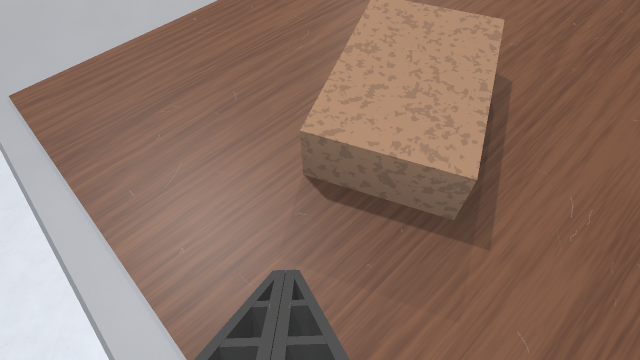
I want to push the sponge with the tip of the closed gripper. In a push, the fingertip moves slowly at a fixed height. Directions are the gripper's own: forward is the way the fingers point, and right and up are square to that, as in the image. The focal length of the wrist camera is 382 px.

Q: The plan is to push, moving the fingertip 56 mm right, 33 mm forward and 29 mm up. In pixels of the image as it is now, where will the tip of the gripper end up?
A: (435, 164)

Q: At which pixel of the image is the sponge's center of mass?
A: (408, 93)

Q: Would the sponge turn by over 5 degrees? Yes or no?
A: Yes
